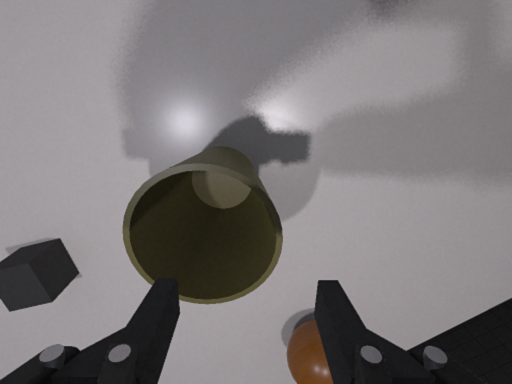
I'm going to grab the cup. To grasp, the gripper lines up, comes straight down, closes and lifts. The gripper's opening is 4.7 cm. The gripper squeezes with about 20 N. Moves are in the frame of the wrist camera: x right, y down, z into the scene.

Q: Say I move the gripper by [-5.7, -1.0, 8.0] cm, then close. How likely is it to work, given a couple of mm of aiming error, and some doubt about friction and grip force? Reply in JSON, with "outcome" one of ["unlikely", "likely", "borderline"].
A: {"outcome": "likely"}

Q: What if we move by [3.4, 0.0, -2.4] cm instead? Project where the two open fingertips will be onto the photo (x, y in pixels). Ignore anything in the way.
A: [284, 330] and [463, 331]

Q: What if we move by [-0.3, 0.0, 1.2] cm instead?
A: [179, 284] and [300, 286]

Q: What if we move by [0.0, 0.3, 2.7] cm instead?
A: [195, 280] and [303, 282]

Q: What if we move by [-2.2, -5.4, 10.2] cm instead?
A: [187, 165] and [254, 166]

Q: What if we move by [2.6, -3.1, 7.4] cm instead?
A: [255, 200] and [333, 201]

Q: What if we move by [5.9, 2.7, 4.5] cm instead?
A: [321, 317] and [414, 318]

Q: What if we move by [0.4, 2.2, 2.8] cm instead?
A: [205, 322] and [310, 322]

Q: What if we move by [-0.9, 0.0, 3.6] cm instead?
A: [179, 268] and [279, 269]
